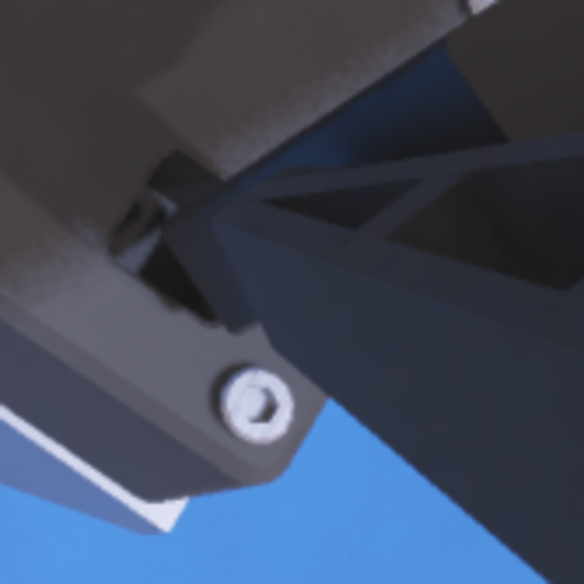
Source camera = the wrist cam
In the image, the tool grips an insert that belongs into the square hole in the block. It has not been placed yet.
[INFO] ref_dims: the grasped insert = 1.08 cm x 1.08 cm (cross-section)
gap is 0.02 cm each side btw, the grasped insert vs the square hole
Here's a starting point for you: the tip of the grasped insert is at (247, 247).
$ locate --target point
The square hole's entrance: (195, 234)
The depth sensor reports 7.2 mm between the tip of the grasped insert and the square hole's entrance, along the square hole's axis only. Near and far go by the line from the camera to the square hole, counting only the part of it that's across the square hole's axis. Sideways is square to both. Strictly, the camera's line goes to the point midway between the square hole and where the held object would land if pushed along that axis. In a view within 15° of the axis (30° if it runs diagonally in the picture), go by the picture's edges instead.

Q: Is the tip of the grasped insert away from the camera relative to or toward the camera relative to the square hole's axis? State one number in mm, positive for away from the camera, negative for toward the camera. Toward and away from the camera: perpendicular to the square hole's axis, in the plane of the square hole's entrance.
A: 0.5
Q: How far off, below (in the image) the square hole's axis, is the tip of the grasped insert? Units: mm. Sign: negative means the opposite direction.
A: 3.1
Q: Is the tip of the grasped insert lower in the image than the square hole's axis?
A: yes
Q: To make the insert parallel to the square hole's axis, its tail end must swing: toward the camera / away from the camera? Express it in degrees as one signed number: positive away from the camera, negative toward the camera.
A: -1
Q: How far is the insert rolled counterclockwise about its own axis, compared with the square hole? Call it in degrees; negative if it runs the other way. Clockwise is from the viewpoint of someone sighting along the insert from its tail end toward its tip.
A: -23
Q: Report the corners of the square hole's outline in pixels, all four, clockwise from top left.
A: (173, 142), (283, 218), (216, 327), (104, 250)
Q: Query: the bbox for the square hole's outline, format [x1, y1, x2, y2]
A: [104, 142, 283, 327]
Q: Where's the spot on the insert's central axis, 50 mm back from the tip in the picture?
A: (561, 76)
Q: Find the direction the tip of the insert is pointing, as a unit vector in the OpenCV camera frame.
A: [-0.15, 0.22, 0.96]
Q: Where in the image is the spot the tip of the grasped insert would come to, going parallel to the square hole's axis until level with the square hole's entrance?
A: (218, 263)
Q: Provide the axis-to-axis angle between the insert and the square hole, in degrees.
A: 1 deg
